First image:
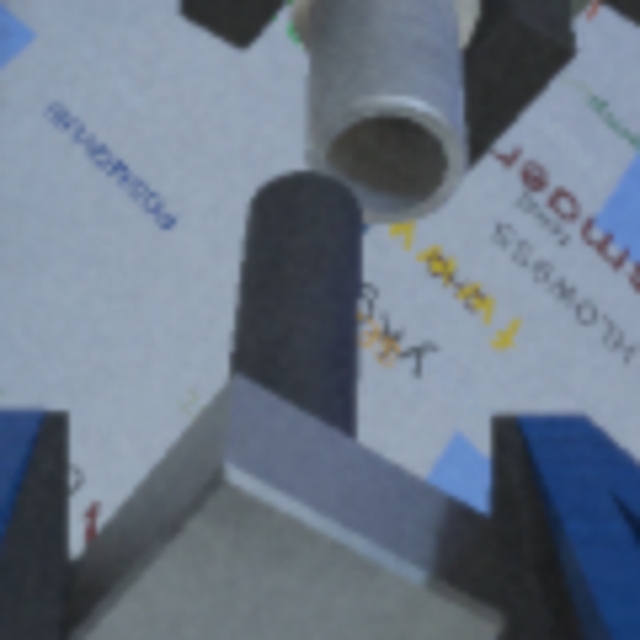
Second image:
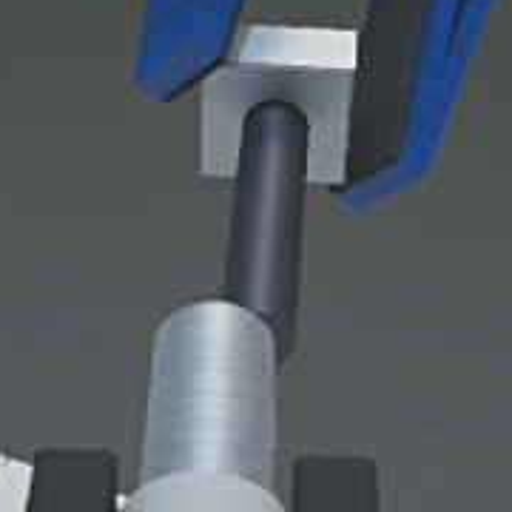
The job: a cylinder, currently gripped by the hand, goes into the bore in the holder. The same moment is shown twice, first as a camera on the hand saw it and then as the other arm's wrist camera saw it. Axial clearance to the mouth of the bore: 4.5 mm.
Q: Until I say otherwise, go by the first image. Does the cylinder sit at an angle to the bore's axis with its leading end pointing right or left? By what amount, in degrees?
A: 1 degree right
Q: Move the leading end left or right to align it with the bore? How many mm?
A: 5.5 mm right
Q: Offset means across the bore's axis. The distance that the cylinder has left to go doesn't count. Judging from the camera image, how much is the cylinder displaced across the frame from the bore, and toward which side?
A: 5.5 mm toward the left
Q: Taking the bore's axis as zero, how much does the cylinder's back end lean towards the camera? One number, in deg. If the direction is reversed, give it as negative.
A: 4
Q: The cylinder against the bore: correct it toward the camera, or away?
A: toward the camera
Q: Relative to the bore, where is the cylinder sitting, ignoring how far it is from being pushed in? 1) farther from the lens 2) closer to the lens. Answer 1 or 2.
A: 1
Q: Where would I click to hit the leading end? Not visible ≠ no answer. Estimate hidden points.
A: (305, 220)
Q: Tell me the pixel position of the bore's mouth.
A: (386, 164)
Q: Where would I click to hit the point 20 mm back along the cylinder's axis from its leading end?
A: (291, 411)
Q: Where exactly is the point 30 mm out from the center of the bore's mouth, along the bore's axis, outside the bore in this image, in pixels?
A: (391, 480)
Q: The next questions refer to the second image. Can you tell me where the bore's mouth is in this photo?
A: (214, 343)
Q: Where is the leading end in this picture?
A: (255, 340)
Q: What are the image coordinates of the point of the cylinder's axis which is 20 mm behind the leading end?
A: (269, 194)
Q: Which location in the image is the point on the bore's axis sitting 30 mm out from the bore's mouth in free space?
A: (227, 137)
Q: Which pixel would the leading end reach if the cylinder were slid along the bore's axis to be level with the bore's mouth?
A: (254, 377)
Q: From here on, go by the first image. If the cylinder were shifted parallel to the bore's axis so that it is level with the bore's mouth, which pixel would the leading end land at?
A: (306, 179)
